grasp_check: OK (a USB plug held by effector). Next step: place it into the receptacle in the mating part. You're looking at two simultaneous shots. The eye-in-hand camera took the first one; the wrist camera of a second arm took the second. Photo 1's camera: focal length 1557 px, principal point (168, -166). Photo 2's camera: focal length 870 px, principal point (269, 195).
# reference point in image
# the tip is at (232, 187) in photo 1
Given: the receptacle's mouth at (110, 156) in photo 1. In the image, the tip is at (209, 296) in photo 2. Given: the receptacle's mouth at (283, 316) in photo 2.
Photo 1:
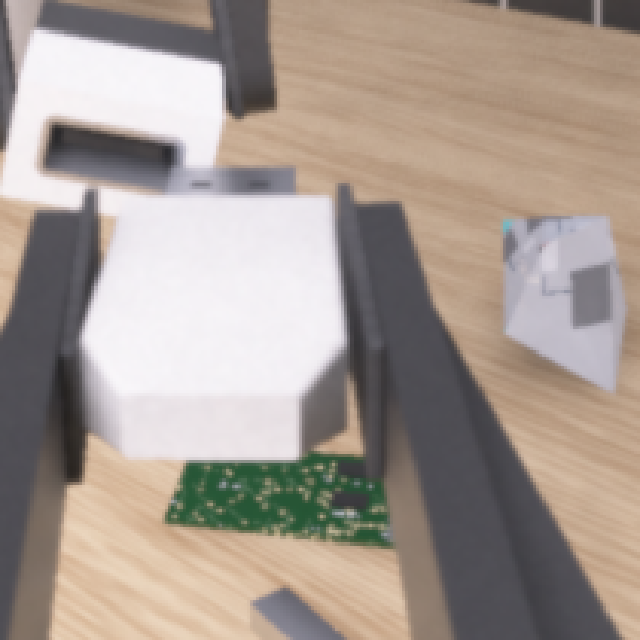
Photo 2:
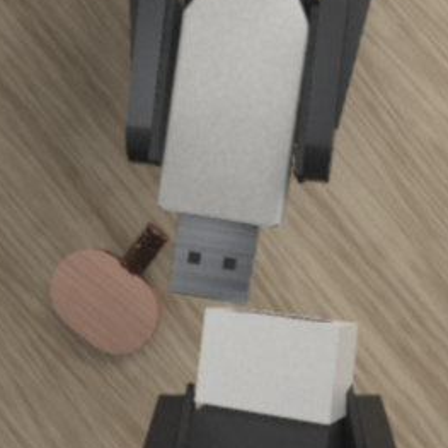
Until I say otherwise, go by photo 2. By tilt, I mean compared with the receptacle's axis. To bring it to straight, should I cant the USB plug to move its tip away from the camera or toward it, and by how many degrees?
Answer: Tip toward the camera, 8°
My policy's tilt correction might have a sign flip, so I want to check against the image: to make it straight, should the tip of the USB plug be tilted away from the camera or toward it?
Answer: The tip should be tilted toward the camera.
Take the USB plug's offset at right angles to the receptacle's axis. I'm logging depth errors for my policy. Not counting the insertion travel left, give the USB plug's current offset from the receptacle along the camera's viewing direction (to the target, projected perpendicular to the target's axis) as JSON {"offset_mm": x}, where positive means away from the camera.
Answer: {"offset_mm": 4}
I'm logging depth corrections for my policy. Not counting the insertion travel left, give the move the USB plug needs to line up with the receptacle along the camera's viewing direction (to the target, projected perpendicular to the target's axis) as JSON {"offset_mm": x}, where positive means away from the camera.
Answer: {"offset_mm": -4}
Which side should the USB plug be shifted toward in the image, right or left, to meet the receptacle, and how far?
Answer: Right, 11 mm
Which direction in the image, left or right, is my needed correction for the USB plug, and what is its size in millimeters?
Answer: Right, 11 mm
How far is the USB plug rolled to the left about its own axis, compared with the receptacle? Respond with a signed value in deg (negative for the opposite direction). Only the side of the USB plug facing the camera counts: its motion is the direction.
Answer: -13
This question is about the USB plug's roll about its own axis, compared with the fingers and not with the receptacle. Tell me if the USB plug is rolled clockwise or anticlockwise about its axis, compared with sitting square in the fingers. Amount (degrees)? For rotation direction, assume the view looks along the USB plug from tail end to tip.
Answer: 0°
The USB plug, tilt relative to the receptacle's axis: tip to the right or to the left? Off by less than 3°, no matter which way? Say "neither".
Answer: neither
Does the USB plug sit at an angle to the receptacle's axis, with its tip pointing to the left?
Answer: yes
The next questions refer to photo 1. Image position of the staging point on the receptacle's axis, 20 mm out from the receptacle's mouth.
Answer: (97, 263)
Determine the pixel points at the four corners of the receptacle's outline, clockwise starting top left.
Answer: (50, 120), (179, 144), (169, 192), (41, 168)
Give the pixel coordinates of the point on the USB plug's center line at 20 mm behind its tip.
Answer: (224, 269)
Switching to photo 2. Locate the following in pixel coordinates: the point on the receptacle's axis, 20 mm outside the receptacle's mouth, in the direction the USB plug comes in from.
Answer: (298, 178)
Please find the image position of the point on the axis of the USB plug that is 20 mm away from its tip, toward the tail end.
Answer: (228, 163)
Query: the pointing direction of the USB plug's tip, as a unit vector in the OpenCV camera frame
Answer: [-0.15, 0.99, 0.06]
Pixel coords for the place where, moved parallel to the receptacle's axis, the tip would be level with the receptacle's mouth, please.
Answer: (207, 306)
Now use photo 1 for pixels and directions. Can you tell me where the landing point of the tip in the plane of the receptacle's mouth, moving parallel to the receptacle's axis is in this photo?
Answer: (232, 180)
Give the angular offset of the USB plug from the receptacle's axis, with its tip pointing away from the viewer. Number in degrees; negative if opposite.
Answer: 8
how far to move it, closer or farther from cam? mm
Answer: closer, 2 mm
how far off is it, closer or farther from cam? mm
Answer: farther, 2 mm
